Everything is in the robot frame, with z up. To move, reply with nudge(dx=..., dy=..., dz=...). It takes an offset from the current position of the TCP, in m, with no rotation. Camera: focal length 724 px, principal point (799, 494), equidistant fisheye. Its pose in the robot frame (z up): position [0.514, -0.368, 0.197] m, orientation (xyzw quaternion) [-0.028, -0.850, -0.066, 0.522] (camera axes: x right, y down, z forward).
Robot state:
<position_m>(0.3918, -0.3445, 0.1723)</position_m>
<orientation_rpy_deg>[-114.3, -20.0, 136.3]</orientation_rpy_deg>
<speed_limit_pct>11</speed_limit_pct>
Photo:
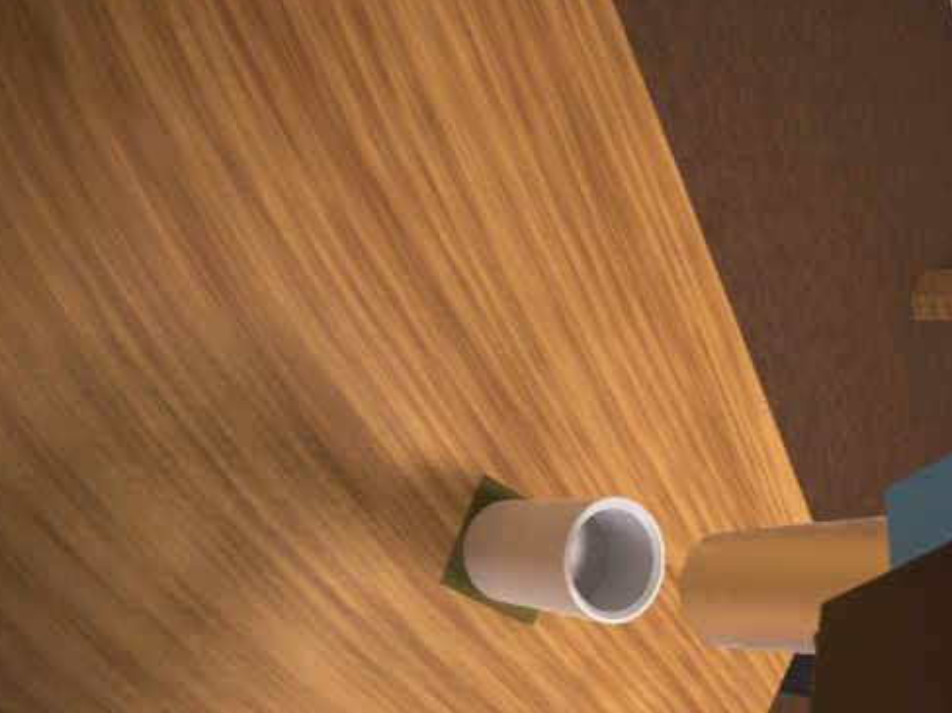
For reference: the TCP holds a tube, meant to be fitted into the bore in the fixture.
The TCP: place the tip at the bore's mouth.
nudge(dx=-0.0107, dy=0.0011, dz=-0.0417)

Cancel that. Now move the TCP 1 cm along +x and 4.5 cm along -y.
nudge(dx=0.0100, dy=-0.0450, dz=0.0000)
